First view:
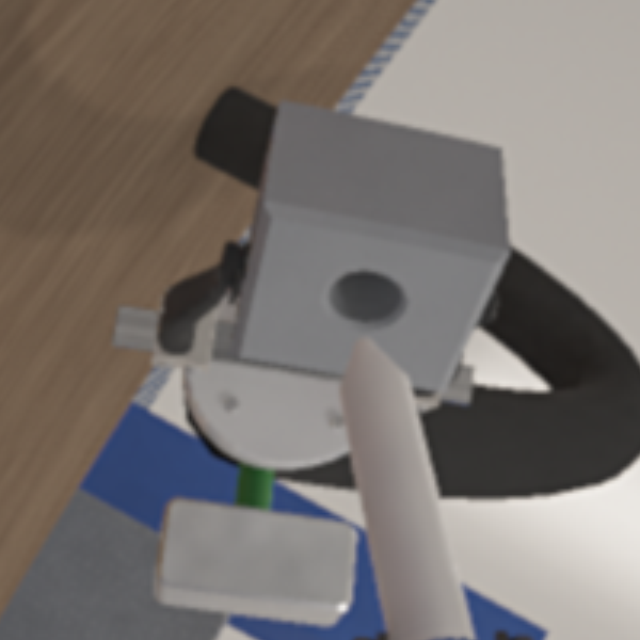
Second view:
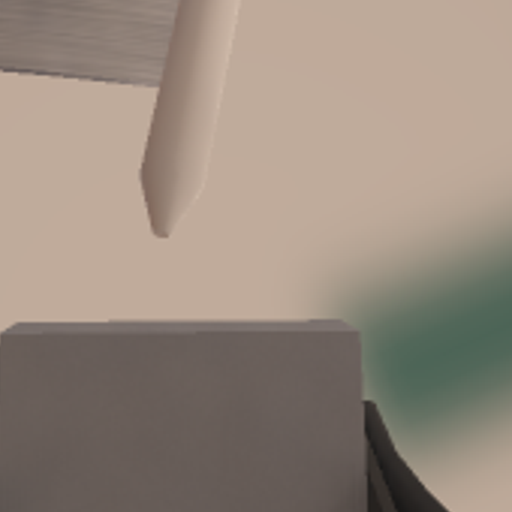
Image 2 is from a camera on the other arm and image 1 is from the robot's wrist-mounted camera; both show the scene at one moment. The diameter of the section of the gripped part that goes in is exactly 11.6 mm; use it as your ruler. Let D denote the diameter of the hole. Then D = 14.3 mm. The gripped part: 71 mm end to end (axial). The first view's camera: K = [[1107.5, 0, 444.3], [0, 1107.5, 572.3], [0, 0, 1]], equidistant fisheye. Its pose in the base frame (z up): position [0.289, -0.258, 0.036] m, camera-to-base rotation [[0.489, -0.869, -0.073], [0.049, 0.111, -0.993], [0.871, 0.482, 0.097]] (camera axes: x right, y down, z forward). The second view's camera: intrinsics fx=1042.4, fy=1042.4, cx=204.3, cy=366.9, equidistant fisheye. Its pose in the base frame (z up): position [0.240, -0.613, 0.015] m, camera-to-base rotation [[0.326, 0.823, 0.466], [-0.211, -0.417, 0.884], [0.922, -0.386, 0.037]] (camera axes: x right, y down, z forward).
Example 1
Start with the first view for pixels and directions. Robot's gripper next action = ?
Swing the gripped part's tail end 11 degrees left, pivoting on its tip. Move the gripped part 16 mm farther from the camera. Then guide it straight in.
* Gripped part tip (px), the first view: (363, 343)
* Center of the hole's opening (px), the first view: (364, 301)
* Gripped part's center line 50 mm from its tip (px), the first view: (421, 595)
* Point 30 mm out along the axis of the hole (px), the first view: (358, 420)
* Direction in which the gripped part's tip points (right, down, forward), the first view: [-0.20, -0.83, 0.52]
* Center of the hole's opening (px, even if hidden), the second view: (178, 360)
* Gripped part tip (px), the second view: (160, 234)
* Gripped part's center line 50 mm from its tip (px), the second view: (208, 5)
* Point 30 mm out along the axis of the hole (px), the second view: (177, 178)
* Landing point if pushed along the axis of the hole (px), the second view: (161, 383)
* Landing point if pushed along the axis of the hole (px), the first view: (369, 239)
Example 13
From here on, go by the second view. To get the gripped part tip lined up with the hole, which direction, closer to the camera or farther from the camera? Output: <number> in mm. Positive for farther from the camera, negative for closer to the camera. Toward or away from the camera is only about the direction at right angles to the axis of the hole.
-16
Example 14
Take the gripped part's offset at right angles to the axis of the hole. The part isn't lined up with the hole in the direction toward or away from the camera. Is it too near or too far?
Too far
